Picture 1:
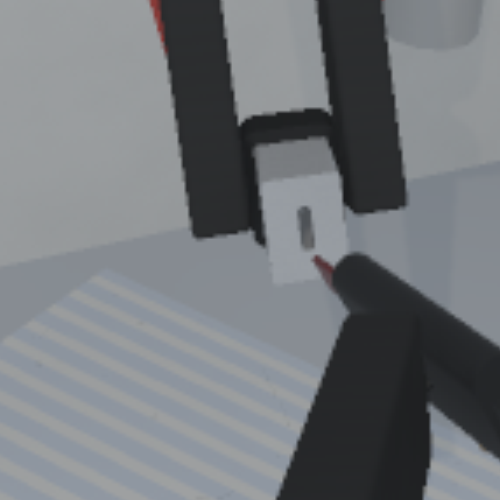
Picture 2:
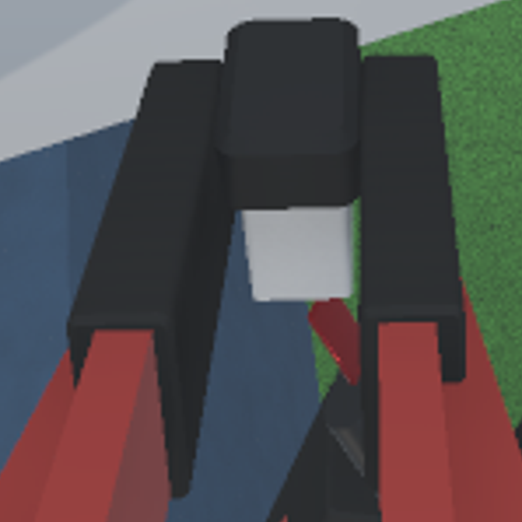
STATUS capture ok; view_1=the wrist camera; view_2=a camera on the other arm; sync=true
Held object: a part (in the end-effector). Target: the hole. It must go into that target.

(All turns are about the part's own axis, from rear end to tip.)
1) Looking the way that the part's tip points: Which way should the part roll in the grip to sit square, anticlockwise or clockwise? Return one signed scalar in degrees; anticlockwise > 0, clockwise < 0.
-22
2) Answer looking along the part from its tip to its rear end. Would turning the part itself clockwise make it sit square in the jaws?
no
